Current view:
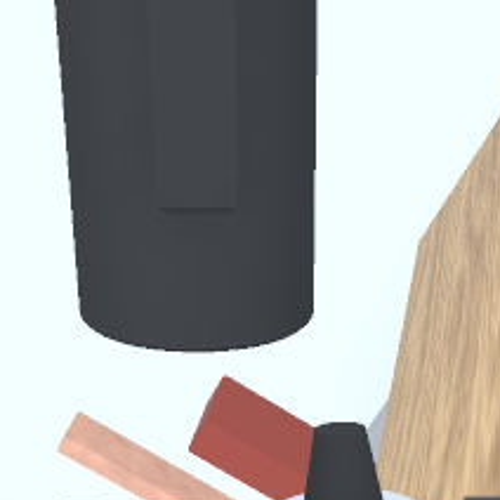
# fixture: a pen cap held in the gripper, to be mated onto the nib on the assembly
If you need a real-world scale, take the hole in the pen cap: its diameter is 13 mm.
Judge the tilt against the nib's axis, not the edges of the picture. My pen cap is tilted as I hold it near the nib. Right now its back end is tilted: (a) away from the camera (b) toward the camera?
b

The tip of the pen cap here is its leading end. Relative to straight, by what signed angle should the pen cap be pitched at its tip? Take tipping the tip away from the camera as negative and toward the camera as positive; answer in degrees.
+8°

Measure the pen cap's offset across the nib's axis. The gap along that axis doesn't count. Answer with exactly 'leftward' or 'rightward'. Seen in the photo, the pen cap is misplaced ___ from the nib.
leftward

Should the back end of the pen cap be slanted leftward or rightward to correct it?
It should be slanted leftward.

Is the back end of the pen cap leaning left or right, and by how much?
Right, 4°

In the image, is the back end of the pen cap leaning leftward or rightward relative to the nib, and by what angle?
Rightward, 4°

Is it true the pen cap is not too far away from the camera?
Yes

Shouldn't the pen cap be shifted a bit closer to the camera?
No
